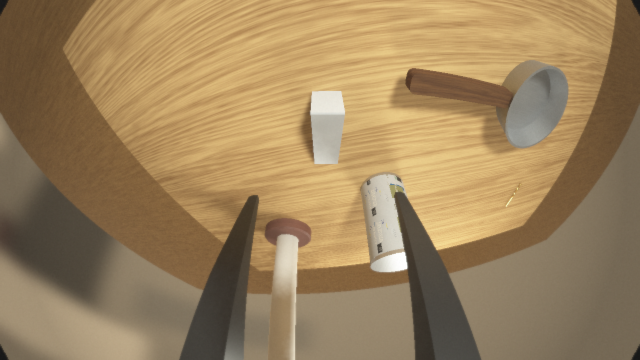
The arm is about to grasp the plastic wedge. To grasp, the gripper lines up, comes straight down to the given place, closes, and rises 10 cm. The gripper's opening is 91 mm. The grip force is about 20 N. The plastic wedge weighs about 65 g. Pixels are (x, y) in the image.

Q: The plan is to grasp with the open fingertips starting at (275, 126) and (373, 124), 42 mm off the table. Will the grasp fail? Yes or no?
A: Yes
